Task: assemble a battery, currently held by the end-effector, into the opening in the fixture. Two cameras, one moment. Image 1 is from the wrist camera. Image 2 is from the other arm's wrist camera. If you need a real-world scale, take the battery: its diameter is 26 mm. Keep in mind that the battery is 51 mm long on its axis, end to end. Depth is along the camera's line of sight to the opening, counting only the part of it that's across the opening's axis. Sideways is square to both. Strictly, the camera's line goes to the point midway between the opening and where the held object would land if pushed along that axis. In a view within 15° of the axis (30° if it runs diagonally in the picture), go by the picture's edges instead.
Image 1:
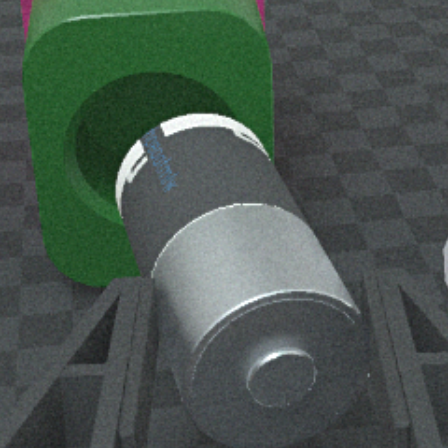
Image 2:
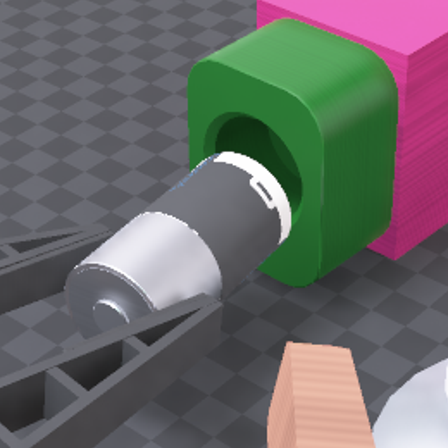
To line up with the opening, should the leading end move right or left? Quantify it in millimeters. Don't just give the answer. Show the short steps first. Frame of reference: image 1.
Leading end at [193, 182], opening at [154, 153]
Gap along the axis ≈ 10.1 mm
Pushed straight in, it lands at [189, 152]
Its miss has a component of 35.5 px right
Scale that way ≈ 5.8 px/mm
Offset = 35.5 / 5.8 = 6.1 mm
Answer: left, 6.1 mm

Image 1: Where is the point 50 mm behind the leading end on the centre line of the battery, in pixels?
[280, 374]

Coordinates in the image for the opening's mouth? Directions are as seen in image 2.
[252, 173]

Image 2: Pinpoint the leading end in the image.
[242, 202]

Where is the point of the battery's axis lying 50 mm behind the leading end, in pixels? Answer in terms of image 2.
[113, 317]

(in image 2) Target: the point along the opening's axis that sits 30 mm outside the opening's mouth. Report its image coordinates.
[162, 227]

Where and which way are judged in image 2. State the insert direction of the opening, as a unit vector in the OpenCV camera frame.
[0.73, -0.41, 0.55]

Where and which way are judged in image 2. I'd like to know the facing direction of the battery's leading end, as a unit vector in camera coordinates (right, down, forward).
[0.60, -0.47, 0.65]

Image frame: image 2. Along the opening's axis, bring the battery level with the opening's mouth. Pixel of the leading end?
[272, 184]
